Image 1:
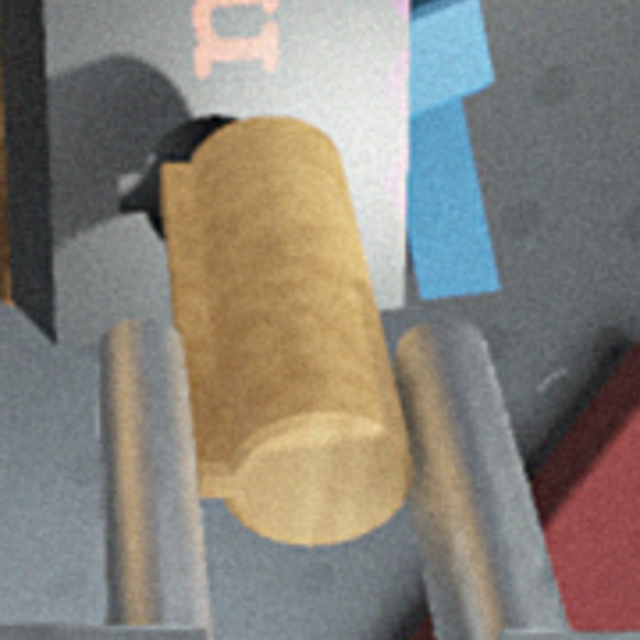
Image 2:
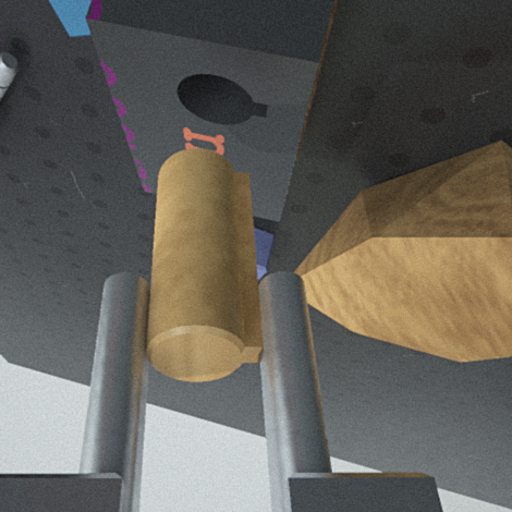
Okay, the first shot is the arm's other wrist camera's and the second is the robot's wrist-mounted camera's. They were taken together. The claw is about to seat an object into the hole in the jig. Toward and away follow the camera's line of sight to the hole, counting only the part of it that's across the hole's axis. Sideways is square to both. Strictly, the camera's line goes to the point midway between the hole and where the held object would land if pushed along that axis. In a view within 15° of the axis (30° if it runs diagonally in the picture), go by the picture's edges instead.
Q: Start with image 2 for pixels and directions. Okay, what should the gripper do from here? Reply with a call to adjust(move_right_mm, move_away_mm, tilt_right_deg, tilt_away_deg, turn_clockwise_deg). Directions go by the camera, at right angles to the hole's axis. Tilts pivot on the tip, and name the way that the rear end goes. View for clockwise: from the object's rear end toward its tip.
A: adjust(-0.7, -4.1, -10, 27, 1)
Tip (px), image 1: (264, 174)
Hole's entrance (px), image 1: (210, 186)
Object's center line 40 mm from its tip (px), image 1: (314, 462)
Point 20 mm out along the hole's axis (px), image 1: (284, 226)
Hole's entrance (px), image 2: (215, 101)
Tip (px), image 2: (197, 178)
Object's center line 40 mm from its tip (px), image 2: (196, 344)
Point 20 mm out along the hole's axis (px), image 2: (189, 192)
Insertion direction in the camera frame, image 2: [0.26, -0.95, 0.18]
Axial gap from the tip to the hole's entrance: 15 mm
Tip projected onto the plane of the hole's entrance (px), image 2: (215, 113)
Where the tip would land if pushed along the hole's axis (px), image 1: (211, 148)
